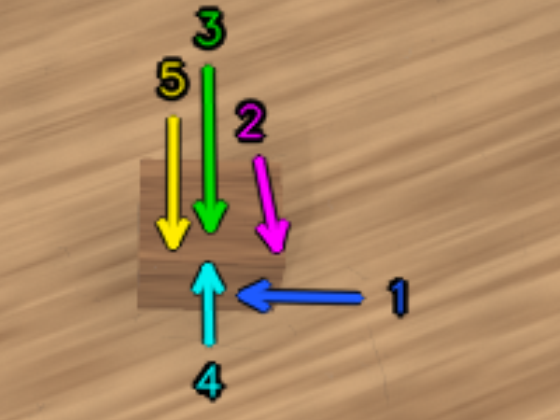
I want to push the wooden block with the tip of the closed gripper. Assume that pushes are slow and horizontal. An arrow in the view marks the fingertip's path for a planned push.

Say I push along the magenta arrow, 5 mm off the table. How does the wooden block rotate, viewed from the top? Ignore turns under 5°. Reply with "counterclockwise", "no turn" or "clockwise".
clockwise
